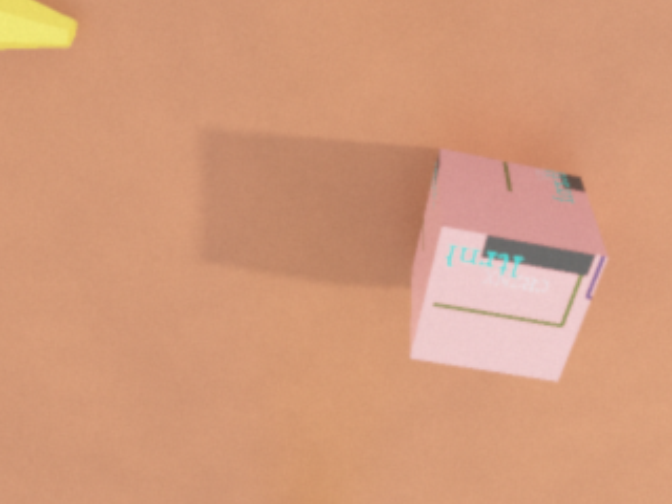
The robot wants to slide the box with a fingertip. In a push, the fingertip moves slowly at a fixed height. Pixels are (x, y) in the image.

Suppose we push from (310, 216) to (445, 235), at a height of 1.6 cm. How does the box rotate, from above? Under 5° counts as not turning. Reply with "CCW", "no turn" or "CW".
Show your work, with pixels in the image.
In the image, it goes mostly right.
The center of mass is at (498, 264). Projected to the push's height, it's at (495, 243).
The push's line passes through the center of mass.
Pushing right, through the center of mass, slides it with almost no turn.
Answer: no turn
